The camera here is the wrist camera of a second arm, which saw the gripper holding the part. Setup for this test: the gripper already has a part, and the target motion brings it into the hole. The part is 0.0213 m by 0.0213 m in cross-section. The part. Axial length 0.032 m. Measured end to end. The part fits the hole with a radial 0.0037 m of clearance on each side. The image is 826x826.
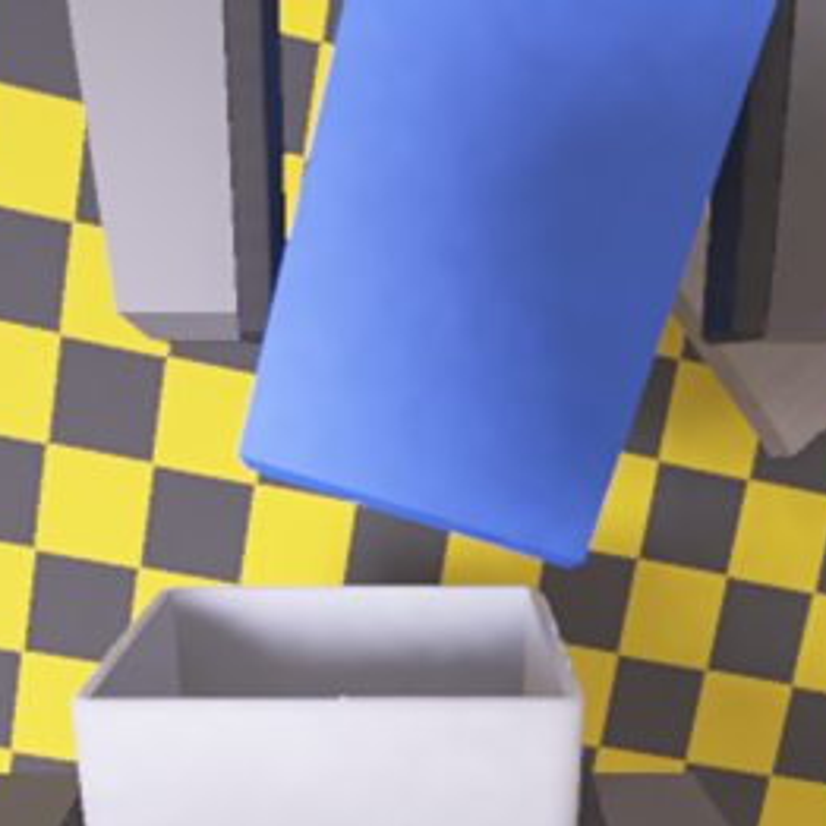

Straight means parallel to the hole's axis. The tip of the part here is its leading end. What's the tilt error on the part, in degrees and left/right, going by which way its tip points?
17° left
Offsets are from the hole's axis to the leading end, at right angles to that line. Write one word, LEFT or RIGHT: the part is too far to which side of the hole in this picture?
RIGHT
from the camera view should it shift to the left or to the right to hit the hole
to the left
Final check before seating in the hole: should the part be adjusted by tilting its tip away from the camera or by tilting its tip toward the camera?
It should be adjusted by tilting its tip 2° away from the camera.
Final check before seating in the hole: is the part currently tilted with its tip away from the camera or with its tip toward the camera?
It is tilted with its tip 2° toward the camera.
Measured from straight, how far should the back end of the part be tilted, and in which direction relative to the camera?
2°, toward the camera
